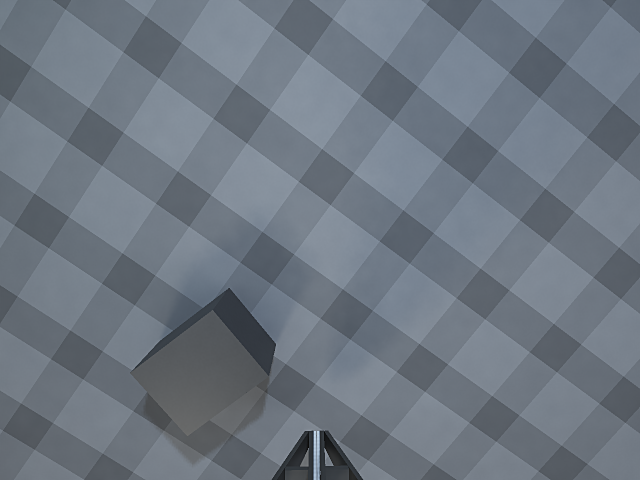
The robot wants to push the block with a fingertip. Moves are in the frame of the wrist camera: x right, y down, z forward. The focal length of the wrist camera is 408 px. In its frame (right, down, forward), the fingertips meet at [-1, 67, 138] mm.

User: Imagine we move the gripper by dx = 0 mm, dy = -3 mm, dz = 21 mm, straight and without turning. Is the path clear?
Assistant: No.

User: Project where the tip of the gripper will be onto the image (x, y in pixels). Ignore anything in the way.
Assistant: [316, 403]

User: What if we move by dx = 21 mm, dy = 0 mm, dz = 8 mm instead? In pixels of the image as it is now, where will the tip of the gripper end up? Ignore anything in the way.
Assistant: [375, 428]

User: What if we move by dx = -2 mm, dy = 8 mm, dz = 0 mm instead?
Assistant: [310, 462]

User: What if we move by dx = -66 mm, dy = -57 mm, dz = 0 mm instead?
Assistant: [120, 269]

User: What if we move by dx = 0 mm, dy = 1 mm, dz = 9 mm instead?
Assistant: [316, 427]
